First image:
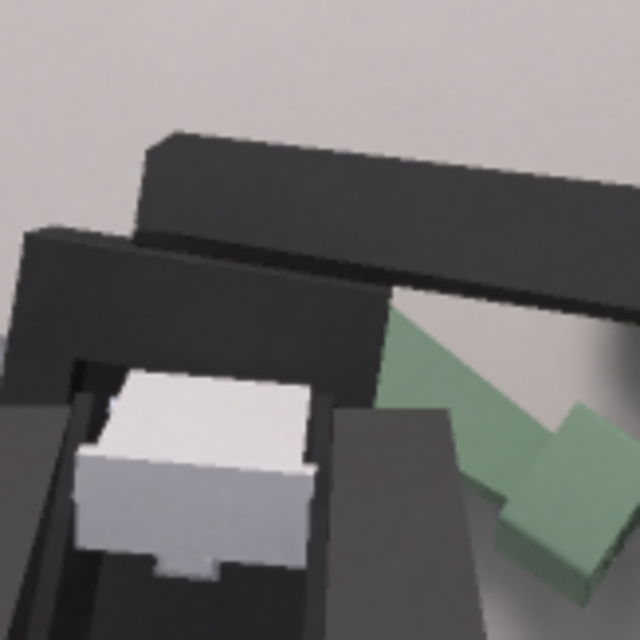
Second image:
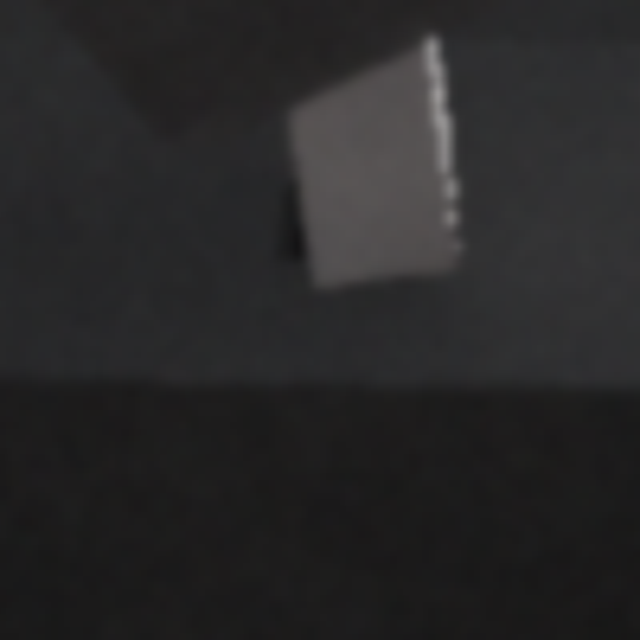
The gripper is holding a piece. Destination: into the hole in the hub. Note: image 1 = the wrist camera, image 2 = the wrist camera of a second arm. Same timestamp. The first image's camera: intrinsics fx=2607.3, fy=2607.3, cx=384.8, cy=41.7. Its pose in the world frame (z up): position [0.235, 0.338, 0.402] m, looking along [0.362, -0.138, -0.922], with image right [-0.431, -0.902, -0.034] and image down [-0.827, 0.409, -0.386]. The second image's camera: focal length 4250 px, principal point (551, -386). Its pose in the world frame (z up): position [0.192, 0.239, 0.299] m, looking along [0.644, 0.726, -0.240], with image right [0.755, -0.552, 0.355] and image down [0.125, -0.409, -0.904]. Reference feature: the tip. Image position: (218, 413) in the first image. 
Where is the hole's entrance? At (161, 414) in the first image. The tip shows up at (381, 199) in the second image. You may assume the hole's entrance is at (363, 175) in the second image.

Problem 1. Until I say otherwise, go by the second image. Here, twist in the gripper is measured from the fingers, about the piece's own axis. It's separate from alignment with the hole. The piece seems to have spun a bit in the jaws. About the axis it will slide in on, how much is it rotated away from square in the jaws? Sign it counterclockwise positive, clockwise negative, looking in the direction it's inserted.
-5°
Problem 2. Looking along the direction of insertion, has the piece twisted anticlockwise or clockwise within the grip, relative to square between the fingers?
clockwise
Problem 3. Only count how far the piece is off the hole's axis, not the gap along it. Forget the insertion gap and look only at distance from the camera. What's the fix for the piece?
Move it away from the camera.
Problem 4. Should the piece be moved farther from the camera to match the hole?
Yes
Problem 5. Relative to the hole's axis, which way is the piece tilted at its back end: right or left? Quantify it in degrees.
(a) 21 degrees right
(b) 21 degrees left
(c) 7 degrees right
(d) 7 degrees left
d
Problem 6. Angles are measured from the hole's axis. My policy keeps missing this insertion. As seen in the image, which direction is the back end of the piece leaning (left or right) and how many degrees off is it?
Left, 7 degrees
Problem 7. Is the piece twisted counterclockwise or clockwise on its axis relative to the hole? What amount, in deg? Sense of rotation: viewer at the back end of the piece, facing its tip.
Counterclockwise, 4 degrees
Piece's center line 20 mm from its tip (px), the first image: (195, 498)
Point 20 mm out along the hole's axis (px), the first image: (134, 452)
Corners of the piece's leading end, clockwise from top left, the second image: (309, 127), (442, 110), (459, 276), (315, 295)
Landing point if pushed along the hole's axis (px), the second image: (381, 228)
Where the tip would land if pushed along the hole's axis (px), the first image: (218, 412)
